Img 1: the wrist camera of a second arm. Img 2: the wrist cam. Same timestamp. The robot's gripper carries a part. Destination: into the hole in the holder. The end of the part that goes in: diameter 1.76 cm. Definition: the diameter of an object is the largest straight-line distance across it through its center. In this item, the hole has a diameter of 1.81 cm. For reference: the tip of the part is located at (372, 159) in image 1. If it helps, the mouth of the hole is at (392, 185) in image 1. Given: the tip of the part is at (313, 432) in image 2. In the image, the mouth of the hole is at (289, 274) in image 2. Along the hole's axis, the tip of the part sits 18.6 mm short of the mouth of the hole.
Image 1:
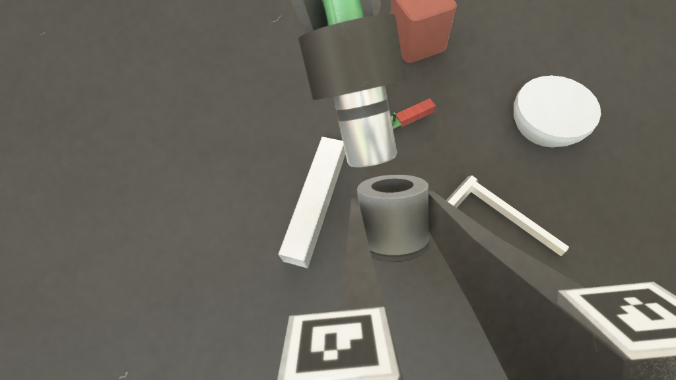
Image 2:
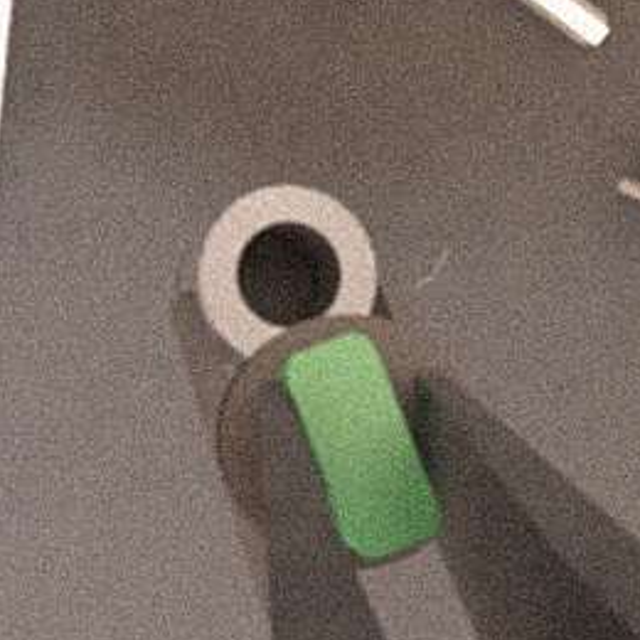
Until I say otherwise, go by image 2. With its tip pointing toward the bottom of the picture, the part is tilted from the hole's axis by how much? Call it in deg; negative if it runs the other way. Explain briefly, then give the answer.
Tip at (313, 432)
50 mm back along its center line: (356, 443)
If it were straight, that would be at (411, 441)
The difference has a component of 2.2 px toward the bottom of the picture
At about 8.59 px/mm, that's 2.2 / 8.59 = 0.3 mm
Its tail end leans asin(0.3 / 50) = 0° that way
=> 0
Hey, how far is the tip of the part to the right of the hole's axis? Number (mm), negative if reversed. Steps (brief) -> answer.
Tip at (313, 432), hole at (289, 274)
Gap along the axis ≈ 18.6 mm
Pushed straight in, it lands at (287, 429)
Its miss has a component of 2.0 px to the left
Scale that way ≈ 5.9 px/mm
Offset = 2.0 / 5.9 = 0.3 mm
=> -0.3
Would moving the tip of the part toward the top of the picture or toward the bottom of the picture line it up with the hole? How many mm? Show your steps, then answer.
Tip at (313, 432), hole at (289, 274)
Gap along the axis ≈ 18.6 mm
Pushed straight in, it lands at (287, 429)
Its miss has a component of 155.0 px toward the bottom of the picture
Scale that way ≈ 6.01 px/mm
Offset = 155.0 / 6.01 = 25.8 mm
=> 25.8 mm up
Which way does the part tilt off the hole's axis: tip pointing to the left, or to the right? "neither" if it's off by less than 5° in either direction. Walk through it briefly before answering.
Tip at (313, 432)
50 mm back along its center line: (356, 443)
If it were straight, that would be at (411, 441)
The difference has a component of 54.7 px to the left
At about 8.33 px/mm, that's 54.7 / 8.33 = 6.6 mm
Its tail end leans asin(6.6 / 50) = 8° that way, so its tip points to the right
=> Right
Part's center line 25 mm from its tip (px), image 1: (358, 87)
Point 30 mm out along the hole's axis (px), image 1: (388, 114)
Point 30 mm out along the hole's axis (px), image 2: (333, 255)
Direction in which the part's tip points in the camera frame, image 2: [0.00, 0.03, 1.00]
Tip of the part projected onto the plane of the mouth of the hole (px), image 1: (375, 208)
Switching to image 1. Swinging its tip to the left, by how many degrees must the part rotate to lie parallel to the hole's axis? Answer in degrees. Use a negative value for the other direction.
7
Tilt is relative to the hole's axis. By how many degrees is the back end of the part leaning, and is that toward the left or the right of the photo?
7°, toward the left.
